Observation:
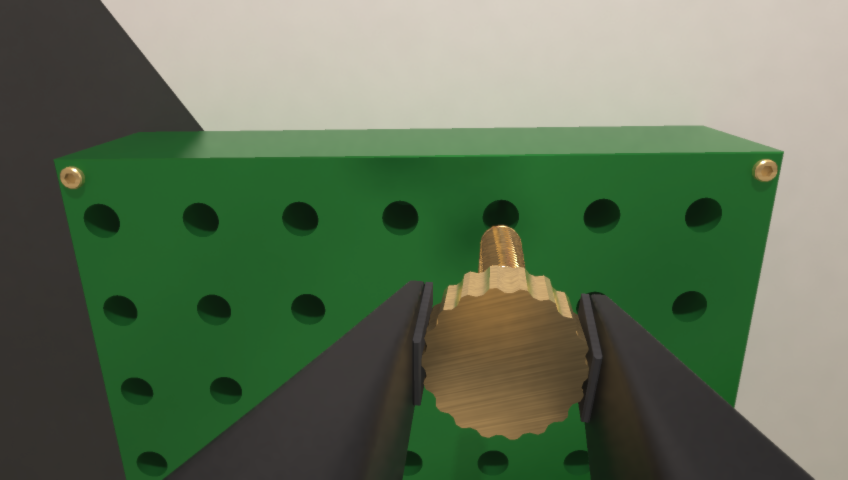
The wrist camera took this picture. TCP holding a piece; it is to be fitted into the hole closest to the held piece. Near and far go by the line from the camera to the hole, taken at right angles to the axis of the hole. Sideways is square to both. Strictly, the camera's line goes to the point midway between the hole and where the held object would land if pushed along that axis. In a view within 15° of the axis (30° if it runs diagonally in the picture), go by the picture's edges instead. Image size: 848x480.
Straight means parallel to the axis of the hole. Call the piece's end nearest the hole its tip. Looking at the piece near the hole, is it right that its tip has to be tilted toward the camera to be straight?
Yes
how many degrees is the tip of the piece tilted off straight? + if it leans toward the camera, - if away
-5°
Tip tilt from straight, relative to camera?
5° away from the camera.
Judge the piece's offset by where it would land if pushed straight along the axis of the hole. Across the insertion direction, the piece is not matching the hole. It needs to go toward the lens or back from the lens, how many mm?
Back from the lens, 7.3 mm.
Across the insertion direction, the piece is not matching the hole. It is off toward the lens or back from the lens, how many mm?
Toward the lens, 7.3 mm.
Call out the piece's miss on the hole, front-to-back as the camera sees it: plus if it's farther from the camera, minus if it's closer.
-7.3 mm
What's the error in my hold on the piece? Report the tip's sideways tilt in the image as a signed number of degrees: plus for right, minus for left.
5°
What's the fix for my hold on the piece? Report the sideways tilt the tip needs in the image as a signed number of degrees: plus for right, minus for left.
-5°
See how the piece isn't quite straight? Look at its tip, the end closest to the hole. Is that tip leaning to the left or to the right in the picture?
Right
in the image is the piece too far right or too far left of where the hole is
too far left
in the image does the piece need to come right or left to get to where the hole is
right
